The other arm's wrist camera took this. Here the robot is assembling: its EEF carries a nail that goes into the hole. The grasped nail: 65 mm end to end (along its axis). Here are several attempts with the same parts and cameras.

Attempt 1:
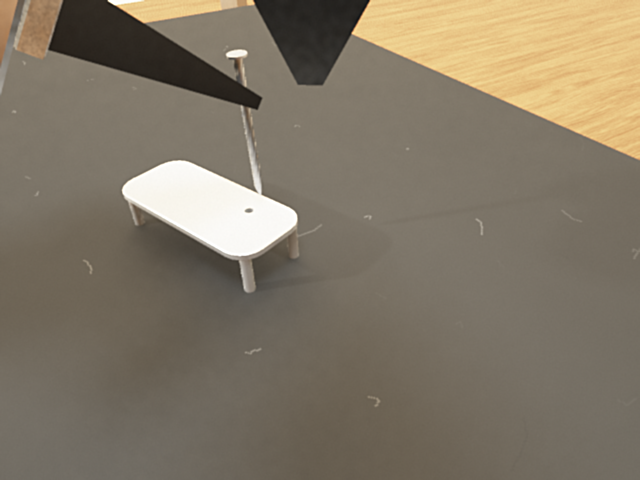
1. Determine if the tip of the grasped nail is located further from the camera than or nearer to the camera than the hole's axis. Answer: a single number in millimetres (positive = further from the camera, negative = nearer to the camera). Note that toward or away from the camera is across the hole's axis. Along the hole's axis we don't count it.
3

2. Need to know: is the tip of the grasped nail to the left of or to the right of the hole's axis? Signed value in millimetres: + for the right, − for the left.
6

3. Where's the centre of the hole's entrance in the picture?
(249, 210)

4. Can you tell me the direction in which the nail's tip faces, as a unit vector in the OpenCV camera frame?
[0.07, 0.78, 0.62]

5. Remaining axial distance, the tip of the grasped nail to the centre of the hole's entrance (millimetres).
6 mm

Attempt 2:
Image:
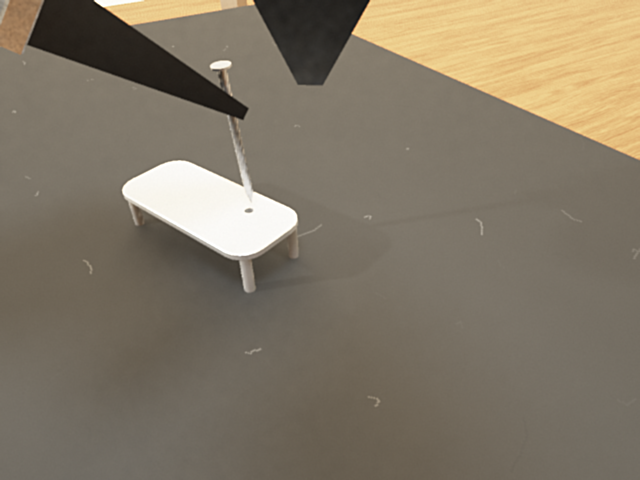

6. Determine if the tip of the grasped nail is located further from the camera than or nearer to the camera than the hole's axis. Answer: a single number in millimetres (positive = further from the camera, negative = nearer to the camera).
3

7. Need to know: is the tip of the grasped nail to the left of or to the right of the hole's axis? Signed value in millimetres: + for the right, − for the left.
2

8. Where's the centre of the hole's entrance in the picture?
(249, 210)

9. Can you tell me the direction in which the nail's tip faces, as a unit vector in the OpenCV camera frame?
[0.10, 0.77, 0.63]

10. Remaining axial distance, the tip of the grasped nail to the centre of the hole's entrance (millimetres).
2 mm

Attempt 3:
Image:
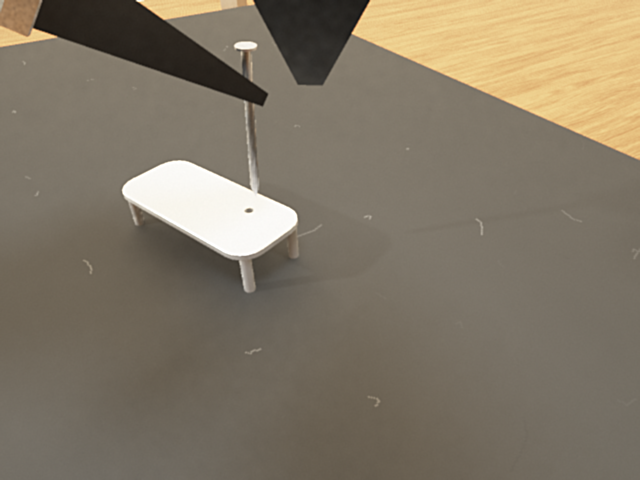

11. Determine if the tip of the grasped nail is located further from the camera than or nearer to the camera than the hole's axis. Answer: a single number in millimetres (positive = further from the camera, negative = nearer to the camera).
-7

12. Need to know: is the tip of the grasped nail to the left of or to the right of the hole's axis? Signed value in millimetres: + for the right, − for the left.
4

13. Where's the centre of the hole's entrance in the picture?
(249, 210)

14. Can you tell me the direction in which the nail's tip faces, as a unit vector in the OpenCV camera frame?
[-0.02, 0.78, 0.62]

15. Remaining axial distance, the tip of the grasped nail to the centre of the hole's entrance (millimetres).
12 mm

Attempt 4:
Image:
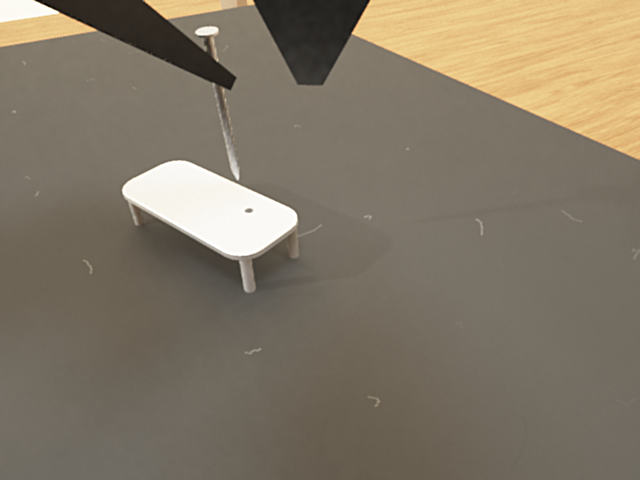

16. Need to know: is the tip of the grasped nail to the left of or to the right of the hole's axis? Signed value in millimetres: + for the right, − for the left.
-3

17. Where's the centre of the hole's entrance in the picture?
(249, 210)

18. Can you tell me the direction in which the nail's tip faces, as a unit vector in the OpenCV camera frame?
[0.06, 0.73, 0.68]

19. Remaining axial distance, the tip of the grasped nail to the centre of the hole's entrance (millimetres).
17 mm

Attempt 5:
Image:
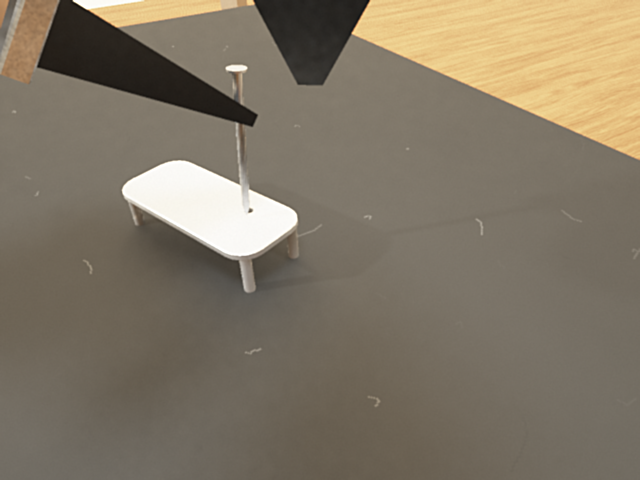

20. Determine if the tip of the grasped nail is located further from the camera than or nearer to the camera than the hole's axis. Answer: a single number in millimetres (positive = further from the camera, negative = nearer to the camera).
-6

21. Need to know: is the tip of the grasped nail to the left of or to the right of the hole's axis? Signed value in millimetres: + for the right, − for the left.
-1

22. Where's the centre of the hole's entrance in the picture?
(249, 210)

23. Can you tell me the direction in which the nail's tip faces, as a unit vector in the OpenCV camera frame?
[-0.02, 0.83, 0.55]

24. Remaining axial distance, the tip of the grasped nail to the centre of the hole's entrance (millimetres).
2 mm

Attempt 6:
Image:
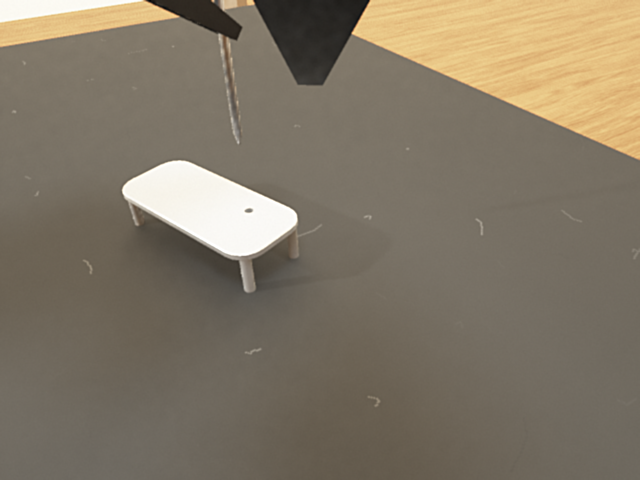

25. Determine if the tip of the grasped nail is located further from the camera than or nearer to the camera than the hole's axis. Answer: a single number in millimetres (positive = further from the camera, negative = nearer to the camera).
0

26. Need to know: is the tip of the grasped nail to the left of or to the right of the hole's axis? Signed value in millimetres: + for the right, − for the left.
0

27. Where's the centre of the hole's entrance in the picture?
(249, 210)

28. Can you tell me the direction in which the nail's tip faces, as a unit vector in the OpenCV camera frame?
[0.03, 0.79, 0.61]

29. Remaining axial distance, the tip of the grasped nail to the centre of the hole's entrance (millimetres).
34 mm

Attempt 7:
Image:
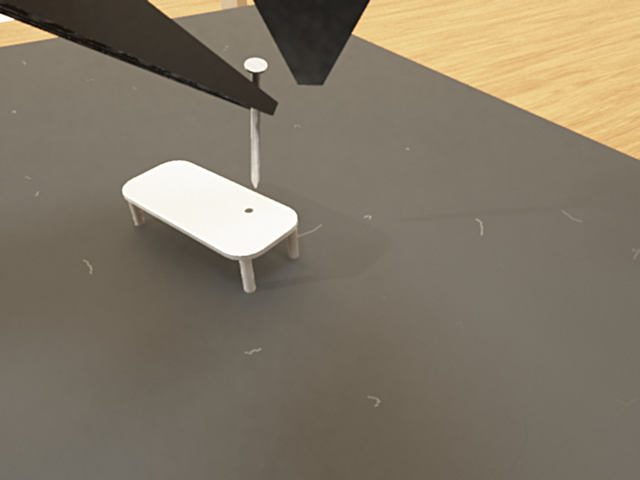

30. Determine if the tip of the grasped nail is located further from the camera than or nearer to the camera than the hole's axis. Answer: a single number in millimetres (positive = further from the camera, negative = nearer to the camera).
4

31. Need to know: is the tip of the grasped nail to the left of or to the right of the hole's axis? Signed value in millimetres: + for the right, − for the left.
4

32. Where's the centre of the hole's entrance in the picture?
(249, 210)

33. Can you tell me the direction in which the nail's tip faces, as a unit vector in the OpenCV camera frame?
[-0.10, 0.59, 0.80]

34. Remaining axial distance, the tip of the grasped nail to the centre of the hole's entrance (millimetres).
9 mm

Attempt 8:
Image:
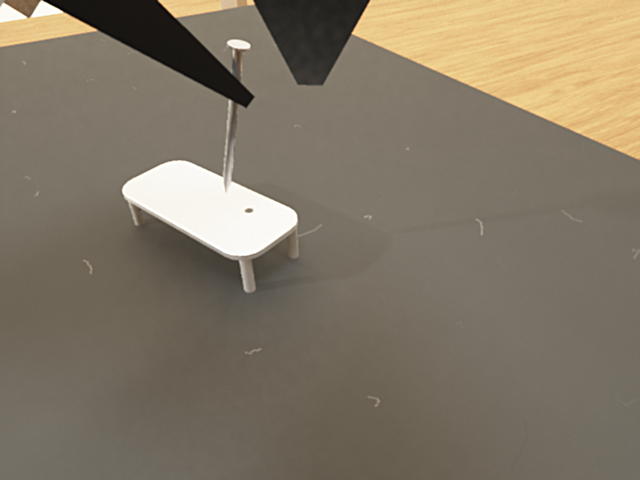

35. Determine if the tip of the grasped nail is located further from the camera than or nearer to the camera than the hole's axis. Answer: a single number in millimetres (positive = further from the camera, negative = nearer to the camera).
-5

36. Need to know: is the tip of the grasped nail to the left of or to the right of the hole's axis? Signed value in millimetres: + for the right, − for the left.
-9

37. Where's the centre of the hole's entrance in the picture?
(249, 210)

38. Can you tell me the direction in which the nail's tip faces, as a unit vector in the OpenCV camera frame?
[-0.19, 0.76, 0.63]

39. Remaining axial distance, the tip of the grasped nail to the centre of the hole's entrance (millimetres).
14 mm
